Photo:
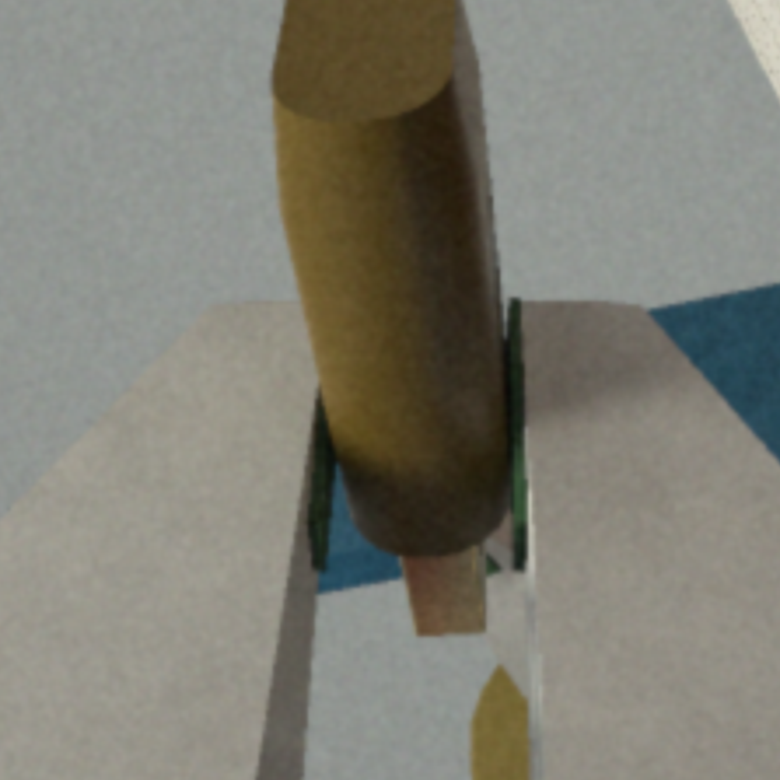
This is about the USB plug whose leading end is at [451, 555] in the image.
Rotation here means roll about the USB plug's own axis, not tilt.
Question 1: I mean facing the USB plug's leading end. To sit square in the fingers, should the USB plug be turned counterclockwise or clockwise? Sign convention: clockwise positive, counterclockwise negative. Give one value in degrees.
0
